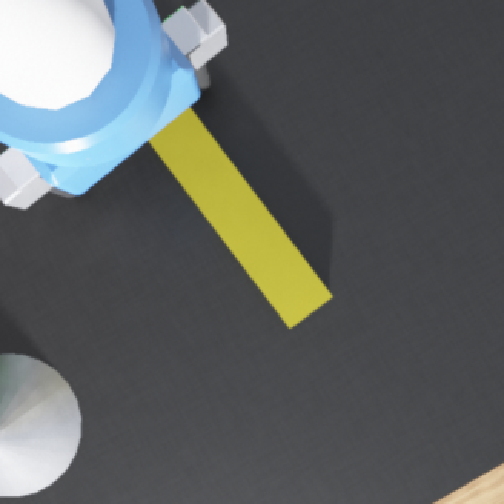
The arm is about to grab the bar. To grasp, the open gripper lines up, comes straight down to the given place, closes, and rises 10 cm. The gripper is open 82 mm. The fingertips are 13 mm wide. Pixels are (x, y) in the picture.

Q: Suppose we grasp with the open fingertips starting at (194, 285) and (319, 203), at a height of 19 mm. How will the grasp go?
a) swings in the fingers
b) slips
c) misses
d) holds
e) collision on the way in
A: d
